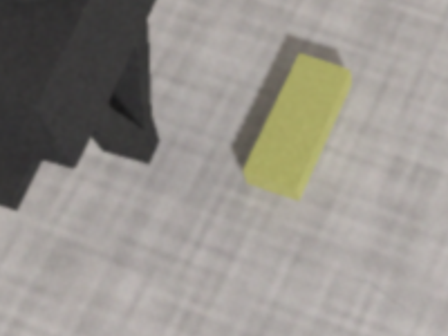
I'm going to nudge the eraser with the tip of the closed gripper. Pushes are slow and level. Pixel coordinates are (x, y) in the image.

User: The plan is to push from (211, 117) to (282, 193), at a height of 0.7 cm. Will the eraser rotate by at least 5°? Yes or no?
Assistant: Yes
